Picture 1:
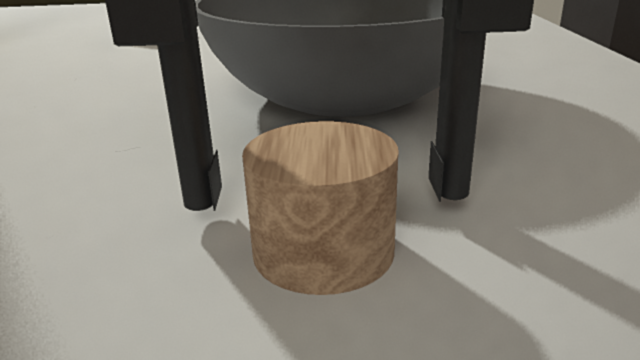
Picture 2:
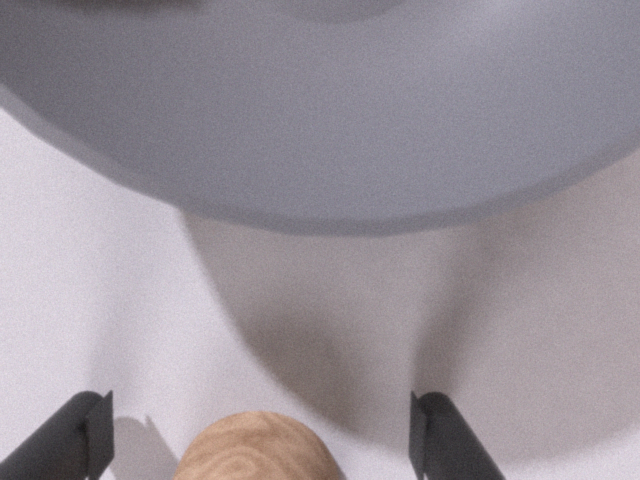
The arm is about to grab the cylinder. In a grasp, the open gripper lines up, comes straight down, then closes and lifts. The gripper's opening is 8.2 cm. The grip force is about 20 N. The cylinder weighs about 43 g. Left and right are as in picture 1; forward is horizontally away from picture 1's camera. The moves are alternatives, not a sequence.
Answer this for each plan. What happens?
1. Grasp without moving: It slips out as the fingers close.
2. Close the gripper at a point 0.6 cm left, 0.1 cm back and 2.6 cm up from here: It slips out as the fingers close.
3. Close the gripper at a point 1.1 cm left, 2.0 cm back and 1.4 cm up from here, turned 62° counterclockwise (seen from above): It's held firmly, and lifts cleanly.
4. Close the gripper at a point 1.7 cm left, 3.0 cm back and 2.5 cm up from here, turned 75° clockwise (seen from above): It's held firmly, and lifts cleanly.
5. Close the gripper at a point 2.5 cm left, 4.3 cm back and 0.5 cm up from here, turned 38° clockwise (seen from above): It slips out as the fingers close.
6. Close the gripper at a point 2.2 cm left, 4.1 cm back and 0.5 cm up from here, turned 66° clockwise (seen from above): It slips out as the fingers close.
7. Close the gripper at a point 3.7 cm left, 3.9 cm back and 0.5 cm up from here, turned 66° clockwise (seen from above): The fingers miss it, and close on air.
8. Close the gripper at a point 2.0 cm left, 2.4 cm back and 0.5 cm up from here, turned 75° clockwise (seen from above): It's held firmly, and lifts cleanly.
